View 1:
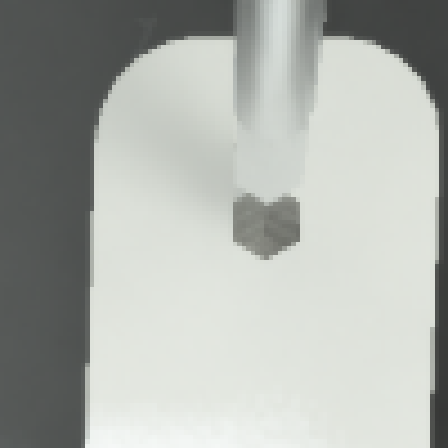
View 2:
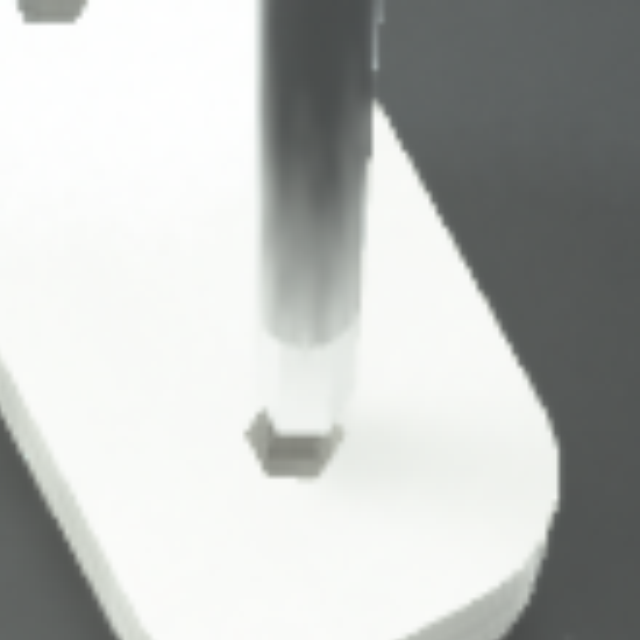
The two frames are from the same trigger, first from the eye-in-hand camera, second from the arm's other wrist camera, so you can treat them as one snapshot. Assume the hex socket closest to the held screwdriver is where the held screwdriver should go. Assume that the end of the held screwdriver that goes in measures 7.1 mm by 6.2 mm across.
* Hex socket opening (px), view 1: [266, 221]
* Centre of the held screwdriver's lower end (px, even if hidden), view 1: [269, 166]
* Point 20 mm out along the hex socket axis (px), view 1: [274, 77]
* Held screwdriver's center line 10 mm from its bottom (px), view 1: [274, 97]
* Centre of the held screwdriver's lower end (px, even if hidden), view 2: [305, 393]
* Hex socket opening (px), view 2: [294, 435]
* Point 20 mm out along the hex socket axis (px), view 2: [306, 250]
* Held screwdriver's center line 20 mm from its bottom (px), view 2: [311, 185]
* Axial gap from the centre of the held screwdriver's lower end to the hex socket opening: 6.5 mm
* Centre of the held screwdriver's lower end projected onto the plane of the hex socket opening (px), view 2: [301, 447]
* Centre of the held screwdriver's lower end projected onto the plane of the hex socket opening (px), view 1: [266, 209]
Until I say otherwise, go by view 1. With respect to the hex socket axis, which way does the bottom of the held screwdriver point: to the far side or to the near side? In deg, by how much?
2° to the far side
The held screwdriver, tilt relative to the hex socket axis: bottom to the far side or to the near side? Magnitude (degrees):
2° to the far side
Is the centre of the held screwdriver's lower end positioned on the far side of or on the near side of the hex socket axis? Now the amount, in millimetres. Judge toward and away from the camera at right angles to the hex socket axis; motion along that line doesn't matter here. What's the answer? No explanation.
1.1 mm to the far side
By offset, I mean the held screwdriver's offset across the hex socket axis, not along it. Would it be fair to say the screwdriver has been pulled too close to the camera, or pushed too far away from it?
pushed
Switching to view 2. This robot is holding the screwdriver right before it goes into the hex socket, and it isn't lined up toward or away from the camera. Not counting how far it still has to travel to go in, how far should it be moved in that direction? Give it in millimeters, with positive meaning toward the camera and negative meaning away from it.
-0.9 mm
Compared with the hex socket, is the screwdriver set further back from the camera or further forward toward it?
Further forward
